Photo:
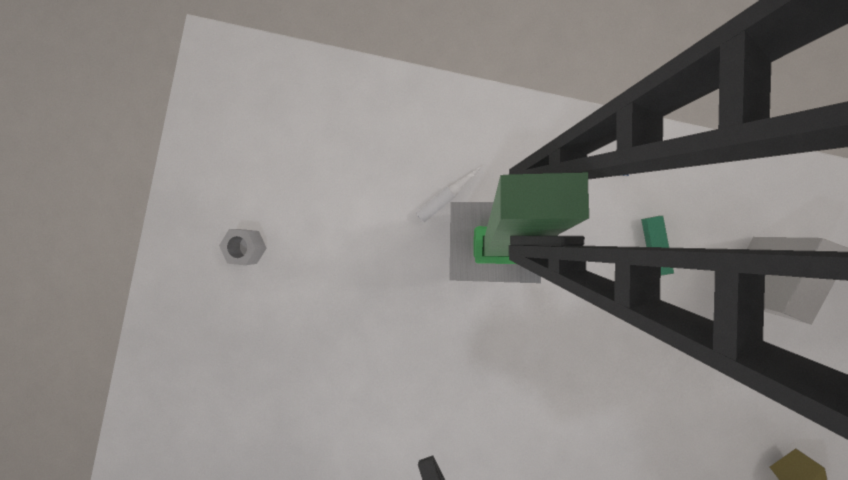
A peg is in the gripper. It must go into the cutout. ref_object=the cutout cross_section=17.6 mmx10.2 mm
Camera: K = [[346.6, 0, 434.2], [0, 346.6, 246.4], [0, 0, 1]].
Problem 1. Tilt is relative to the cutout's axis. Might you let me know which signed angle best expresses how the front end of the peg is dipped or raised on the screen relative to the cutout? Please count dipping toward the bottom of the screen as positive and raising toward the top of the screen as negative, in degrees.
+8°
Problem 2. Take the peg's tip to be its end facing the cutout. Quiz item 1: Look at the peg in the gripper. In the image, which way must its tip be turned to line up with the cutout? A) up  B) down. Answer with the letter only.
A
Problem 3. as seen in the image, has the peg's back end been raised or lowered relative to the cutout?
it's been raised.
